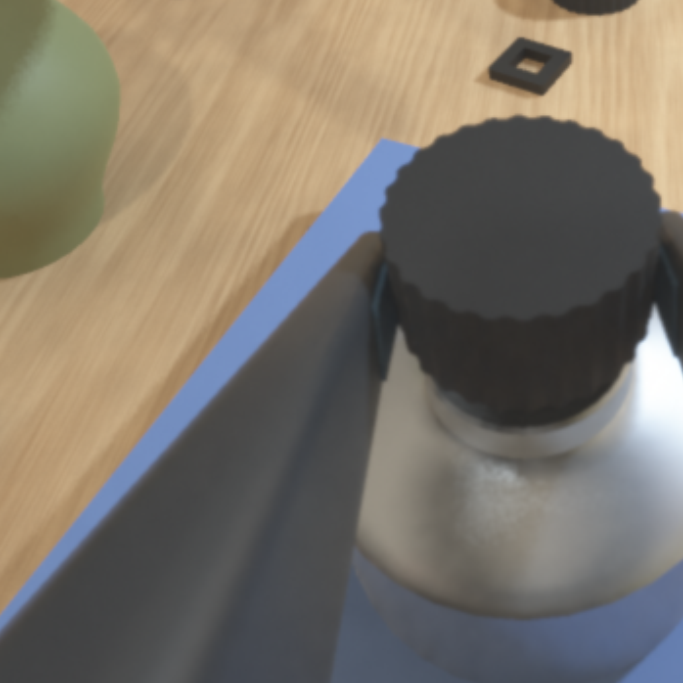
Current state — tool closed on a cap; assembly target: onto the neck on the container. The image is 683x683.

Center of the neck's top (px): (527, 333)
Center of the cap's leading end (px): (526, 297)
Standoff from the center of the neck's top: 10 mm
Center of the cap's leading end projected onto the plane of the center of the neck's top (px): (528, 329)
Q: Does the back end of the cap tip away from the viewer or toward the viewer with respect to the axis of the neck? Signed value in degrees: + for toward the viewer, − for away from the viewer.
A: 0
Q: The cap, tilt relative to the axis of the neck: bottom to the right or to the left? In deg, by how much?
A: 0°
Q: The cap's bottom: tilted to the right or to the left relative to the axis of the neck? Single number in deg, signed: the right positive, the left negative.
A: 0
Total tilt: 0°
